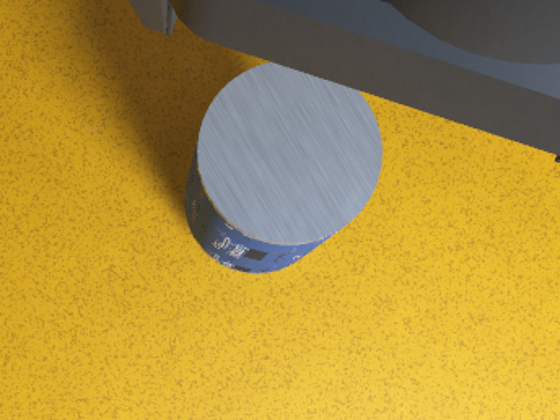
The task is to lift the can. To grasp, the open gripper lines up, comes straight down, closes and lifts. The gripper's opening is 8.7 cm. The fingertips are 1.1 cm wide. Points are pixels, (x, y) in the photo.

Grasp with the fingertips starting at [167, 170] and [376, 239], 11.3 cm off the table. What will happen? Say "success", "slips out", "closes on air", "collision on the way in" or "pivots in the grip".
closes on air
